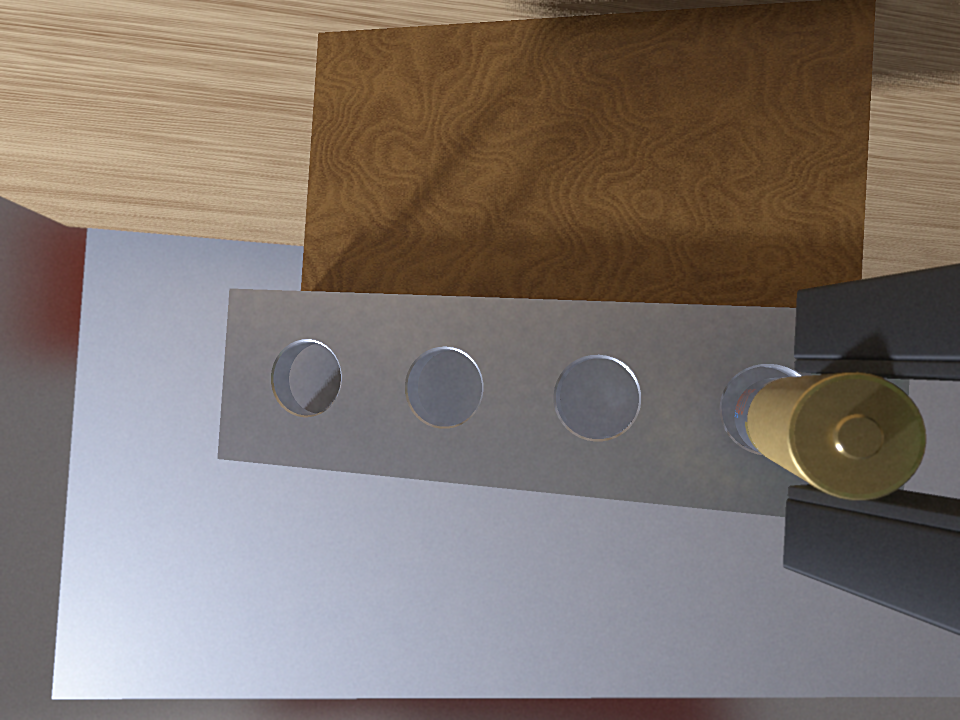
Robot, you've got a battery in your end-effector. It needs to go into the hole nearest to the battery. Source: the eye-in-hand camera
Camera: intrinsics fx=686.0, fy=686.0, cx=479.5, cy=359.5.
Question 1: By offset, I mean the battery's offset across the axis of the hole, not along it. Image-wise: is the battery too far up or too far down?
Too far down
